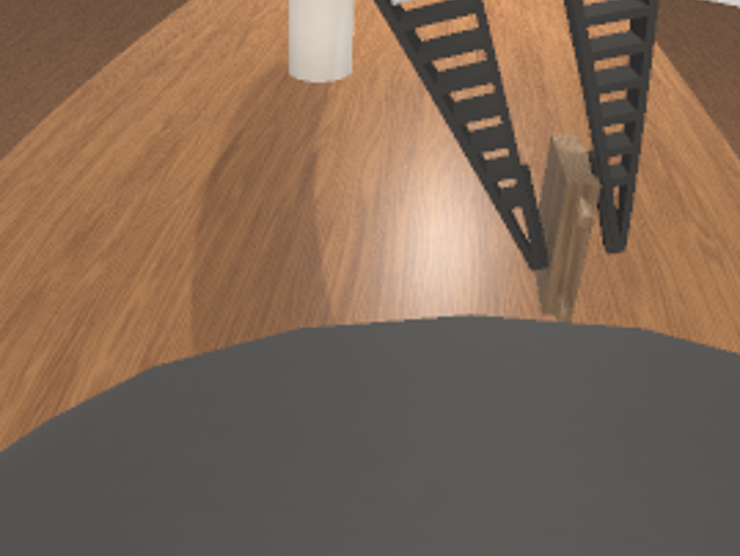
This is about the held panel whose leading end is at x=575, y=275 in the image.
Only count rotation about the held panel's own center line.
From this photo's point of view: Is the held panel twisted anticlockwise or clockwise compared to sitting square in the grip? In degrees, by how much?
Clockwise, 19°

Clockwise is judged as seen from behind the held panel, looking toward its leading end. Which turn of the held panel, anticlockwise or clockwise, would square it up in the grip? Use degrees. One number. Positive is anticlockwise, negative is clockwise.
-19

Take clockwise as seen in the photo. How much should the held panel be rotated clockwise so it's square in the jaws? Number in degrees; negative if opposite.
-19

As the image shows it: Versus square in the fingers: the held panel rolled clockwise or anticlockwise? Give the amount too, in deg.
Clockwise, 19°
